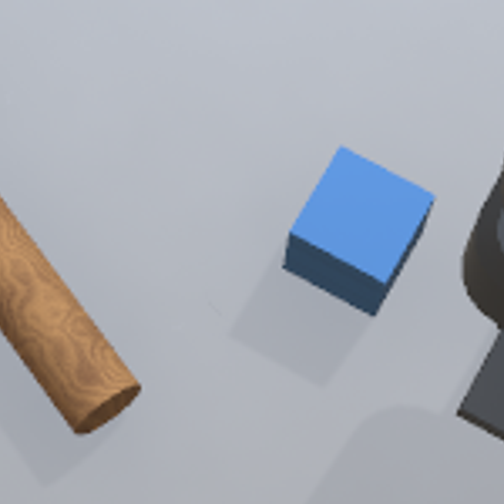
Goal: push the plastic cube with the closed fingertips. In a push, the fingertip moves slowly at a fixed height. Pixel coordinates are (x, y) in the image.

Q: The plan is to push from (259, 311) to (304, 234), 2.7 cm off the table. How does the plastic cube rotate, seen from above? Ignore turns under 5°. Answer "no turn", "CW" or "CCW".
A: CW
